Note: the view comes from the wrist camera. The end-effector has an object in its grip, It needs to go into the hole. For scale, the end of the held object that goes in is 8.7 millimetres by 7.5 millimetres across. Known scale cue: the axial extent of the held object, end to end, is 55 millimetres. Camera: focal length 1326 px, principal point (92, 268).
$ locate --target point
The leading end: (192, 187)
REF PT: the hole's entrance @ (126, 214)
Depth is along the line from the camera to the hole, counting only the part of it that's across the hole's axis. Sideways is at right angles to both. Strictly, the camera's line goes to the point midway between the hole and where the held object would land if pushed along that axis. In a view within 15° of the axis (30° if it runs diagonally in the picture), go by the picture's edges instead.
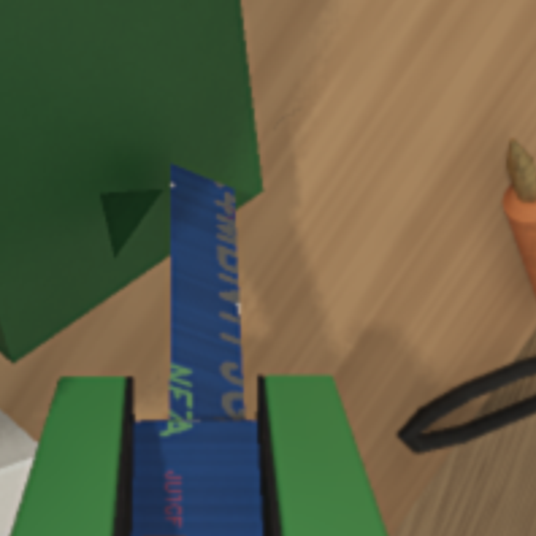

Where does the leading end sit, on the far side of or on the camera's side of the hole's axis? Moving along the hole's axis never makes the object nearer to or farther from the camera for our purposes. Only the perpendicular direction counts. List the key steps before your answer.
Leading end at (192, 187), hole at (126, 214)
Gap along the axis ≈ 3.8 mm
Pushed straight in, it lands at (171, 174)
Its miss has a component of 16.9 px away from the camera
Scale that way ≈ 5.38 px/mm
Offset = 16.9 / 5.38 = 3.1 mm
Answer: Far side
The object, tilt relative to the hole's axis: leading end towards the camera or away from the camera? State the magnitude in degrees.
Away, 23°
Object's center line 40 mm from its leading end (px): (196, 464)
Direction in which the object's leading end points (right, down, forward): [0.04, -0.73, 0.68]
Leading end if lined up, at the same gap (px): (146, 227)
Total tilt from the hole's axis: 42°
